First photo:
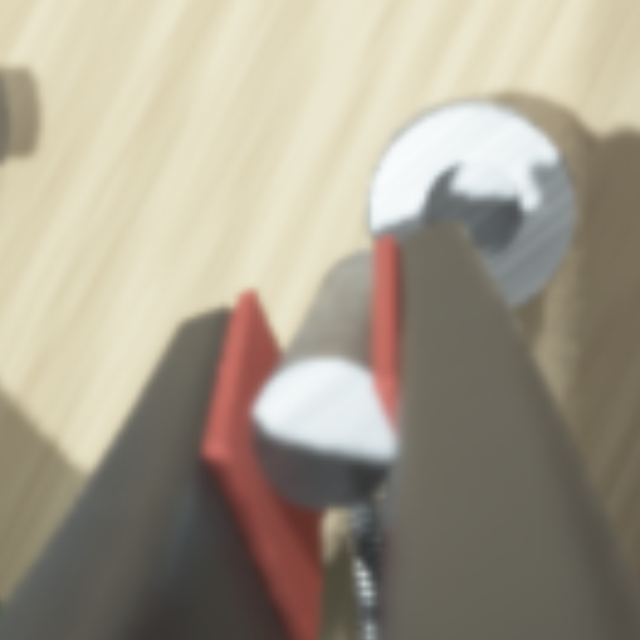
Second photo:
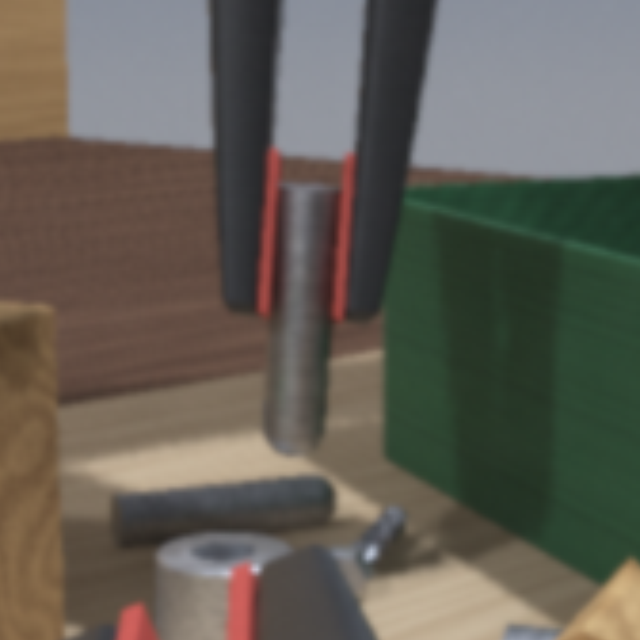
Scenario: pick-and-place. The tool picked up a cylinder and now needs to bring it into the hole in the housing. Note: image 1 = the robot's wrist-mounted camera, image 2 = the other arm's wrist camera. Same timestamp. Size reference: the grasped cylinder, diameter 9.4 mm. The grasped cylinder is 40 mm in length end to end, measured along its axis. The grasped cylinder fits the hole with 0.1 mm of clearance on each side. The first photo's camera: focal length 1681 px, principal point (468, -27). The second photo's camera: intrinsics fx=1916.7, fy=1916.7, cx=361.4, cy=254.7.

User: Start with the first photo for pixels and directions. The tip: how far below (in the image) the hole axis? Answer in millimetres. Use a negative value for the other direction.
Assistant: 5.2

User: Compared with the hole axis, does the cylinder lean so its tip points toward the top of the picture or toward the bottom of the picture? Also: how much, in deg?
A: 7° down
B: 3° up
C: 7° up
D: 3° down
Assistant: B

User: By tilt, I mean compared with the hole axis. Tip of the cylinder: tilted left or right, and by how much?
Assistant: Right by 4°

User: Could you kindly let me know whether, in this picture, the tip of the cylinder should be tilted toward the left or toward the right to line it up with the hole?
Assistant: The tip should be tilted toward the left.
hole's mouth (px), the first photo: (473, 211)
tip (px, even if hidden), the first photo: (376, 292)
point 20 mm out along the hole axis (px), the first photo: (483, 241)
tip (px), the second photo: (291, 456)
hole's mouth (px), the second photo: (223, 551)
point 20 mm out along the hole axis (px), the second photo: (221, 418)
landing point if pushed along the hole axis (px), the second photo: (292, 547)
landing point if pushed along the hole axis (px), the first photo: (378, 267)
